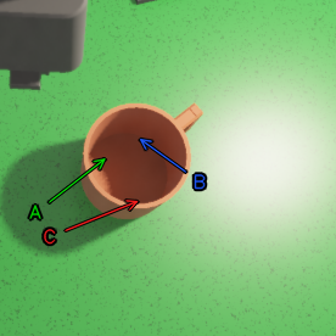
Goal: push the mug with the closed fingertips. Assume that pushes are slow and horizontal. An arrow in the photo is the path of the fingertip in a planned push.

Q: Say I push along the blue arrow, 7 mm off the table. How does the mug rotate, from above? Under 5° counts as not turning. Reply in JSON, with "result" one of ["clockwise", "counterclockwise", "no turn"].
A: {"result": "counterclockwise"}
